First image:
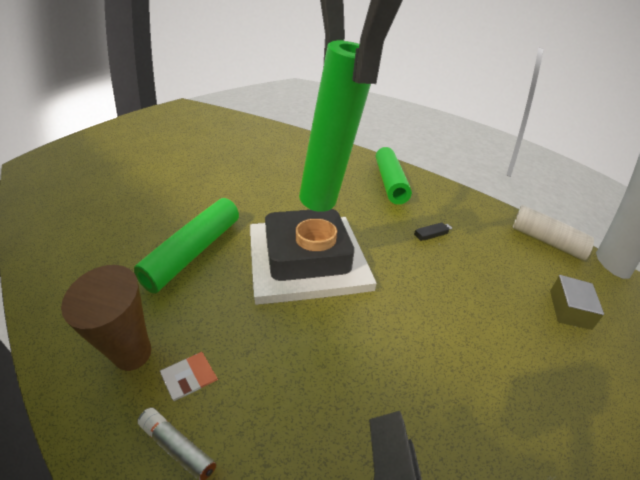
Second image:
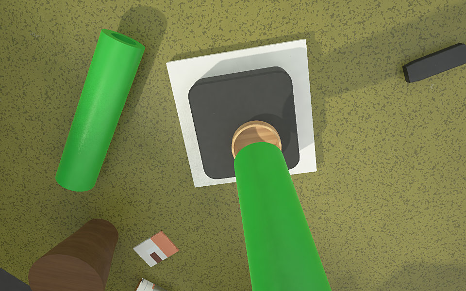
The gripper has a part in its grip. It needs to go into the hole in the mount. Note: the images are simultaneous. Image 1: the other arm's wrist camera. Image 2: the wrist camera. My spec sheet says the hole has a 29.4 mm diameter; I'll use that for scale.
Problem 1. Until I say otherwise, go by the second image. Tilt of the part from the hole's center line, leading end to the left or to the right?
left
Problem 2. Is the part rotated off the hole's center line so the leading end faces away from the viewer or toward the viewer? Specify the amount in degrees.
toward, 16 degrees
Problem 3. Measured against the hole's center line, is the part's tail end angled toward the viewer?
no
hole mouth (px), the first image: (316, 229)
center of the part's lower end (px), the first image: (318, 197)
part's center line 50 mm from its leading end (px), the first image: (331, 142)
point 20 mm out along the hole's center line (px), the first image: (317, 207)
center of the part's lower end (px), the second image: (258, 162)
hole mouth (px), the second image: (256, 148)
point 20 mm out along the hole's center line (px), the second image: (257, 160)
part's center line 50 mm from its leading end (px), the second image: (276, 234)
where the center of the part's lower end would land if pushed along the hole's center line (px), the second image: (257, 145)
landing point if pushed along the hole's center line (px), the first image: (316, 228)
